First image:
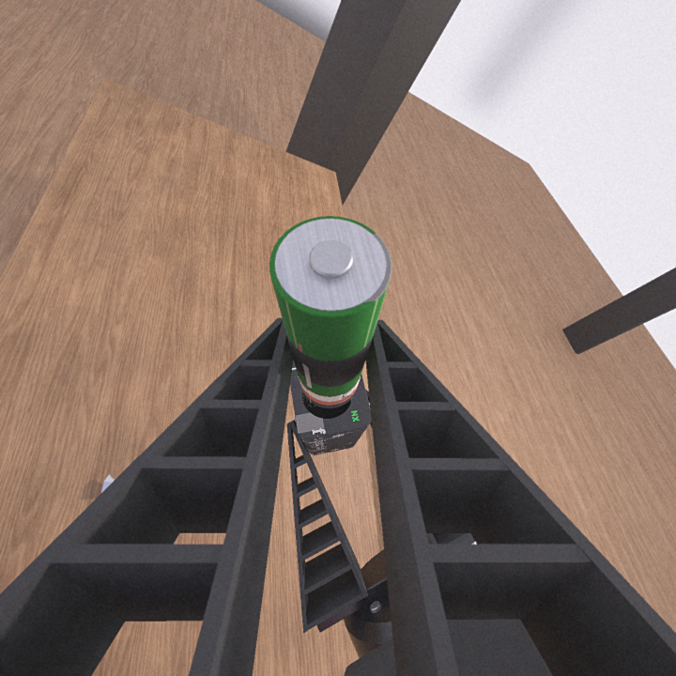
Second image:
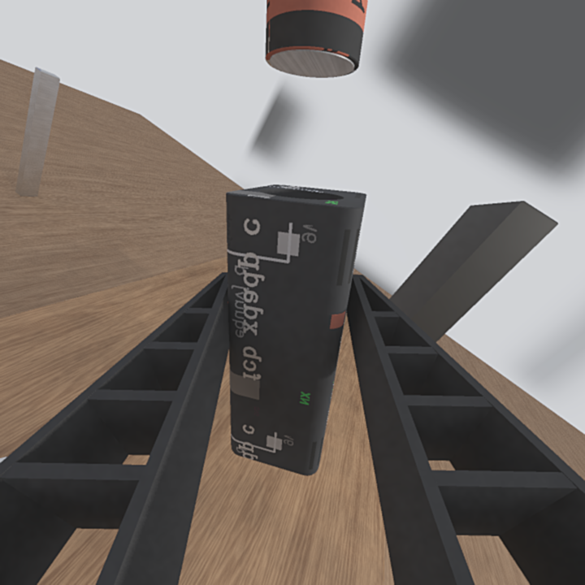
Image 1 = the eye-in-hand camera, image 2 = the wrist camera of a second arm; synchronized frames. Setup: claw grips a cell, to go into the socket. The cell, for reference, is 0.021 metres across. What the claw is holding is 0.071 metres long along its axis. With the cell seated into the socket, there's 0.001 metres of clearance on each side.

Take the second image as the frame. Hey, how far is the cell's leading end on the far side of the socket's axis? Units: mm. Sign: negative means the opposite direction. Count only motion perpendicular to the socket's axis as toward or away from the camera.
-2.5
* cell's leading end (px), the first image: (329, 379)
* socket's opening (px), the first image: (327, 392)
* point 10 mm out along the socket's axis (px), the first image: (327, 386)
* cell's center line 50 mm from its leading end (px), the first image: (330, 316)
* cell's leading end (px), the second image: (311, 66)
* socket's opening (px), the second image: (301, 193)
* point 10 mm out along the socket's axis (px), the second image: (305, 153)
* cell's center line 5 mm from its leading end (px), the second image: (314, 37)
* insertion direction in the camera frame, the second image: [-0.08, 0.91, 0.41]
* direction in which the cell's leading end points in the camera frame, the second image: [-0.07, 0.91, 0.41]
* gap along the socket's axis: 27.6 mm
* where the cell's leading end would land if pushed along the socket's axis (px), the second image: (301, 194)
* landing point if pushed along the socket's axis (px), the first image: (329, 397)

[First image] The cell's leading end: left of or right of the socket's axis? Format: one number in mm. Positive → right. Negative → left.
0.8

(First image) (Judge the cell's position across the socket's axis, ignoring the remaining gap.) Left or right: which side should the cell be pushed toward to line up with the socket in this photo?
left
